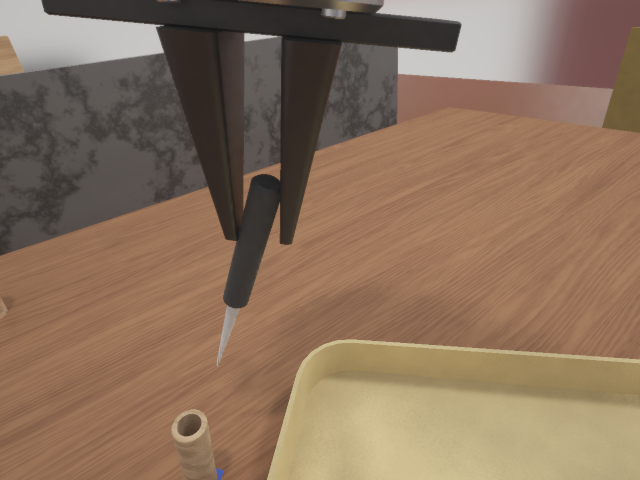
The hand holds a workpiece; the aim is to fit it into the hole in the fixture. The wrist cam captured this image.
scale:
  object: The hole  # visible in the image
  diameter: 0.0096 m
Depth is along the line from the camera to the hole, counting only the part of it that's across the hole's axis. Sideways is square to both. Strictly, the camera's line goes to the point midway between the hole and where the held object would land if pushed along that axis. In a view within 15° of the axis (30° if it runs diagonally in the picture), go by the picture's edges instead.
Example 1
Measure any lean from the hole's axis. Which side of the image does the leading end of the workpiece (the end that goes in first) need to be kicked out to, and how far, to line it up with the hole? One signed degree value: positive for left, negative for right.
-11°

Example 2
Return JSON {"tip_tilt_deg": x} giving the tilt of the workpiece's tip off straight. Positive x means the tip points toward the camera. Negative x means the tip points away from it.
{"tip_tilt_deg": -12}

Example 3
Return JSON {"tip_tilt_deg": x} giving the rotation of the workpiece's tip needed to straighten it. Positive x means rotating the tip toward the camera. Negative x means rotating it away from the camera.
{"tip_tilt_deg": 12}

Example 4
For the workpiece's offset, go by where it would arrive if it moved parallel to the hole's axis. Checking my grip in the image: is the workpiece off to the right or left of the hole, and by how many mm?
Right, 15.1 mm

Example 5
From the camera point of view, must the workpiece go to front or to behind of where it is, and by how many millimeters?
To front, 19.4 mm
